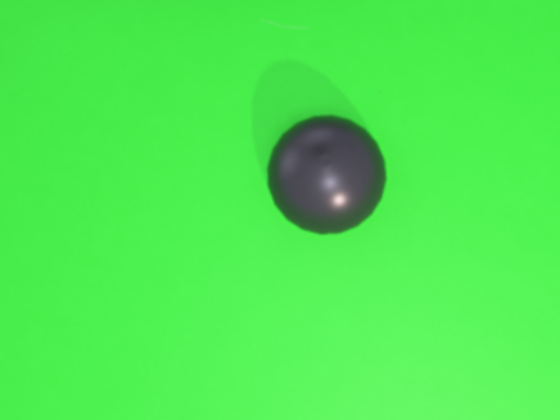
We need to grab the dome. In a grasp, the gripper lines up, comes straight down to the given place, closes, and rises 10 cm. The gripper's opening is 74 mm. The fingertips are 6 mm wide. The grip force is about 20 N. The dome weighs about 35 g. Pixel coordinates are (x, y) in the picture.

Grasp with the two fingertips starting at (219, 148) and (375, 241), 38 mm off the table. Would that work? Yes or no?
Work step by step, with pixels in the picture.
Way in: clear.
Between the pads: nothing. They close 13 mm short of it.
Answer: No
